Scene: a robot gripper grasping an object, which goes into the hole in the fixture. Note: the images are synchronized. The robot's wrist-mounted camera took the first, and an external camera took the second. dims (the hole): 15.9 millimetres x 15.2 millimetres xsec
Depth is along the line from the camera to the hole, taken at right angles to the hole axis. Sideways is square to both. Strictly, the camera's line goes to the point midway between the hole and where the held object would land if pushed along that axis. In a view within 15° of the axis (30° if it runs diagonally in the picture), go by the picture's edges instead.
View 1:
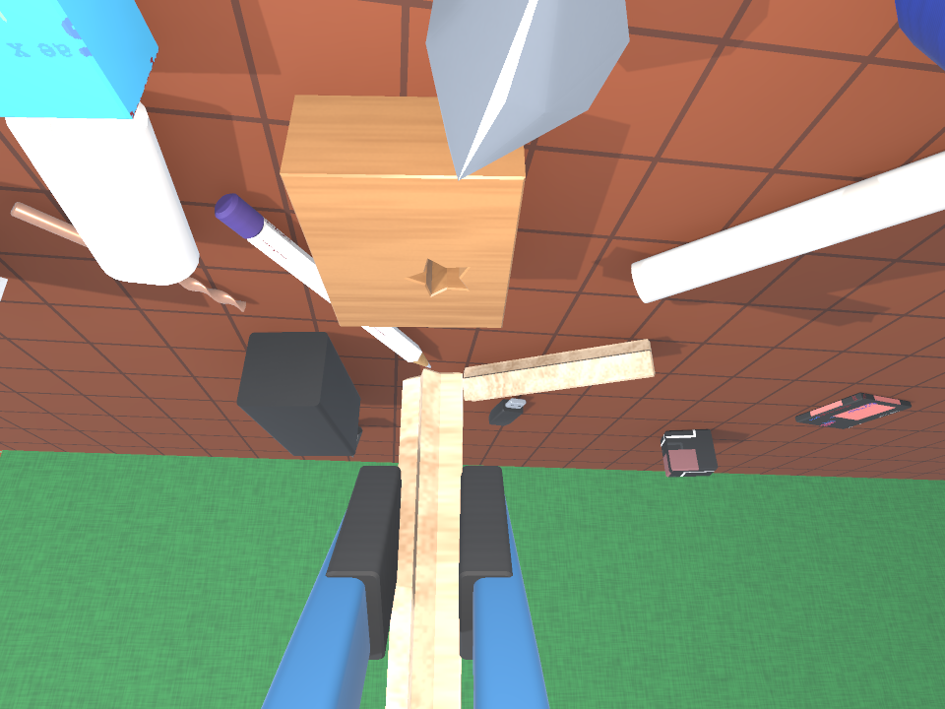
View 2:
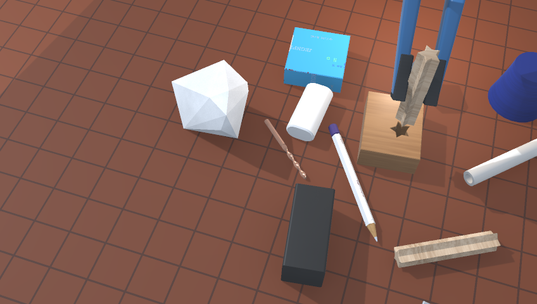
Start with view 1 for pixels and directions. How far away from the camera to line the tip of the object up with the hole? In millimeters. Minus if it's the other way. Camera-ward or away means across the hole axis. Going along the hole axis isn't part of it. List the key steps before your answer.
View 1: tip at (436, 378), hole at (440, 279)
View 2: tip at (405, 119), hole at (400, 129)
Let g be the gap along the axis, d the offset away from view 1's camera, and s the offset to the right in view 1
s ≈ -0.4 mm
In view 1 it looks 23.9 mm out along the axis: 0.84 g + 0.55 d = 23.9
In view 2 it looks 8.4 mm out along the axis: 0.61 g - 0.78 d + 0.12 s = 8.4
Solving: g = 23.5 mm, d = 7.6 mm
Final answer: -7.6
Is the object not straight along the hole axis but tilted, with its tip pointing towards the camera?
yes
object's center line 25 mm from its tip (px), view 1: (433, 482)
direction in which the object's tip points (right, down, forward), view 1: [0.00, -0.91, 0.40]
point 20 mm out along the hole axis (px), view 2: (406, 115)
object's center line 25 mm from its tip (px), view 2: (412, 100)
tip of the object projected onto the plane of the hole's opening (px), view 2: (399, 137)
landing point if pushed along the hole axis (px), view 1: (438, 295)
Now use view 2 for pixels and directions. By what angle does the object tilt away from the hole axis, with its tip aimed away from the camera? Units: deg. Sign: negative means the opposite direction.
2
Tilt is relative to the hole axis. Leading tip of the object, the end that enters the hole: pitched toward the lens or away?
Away
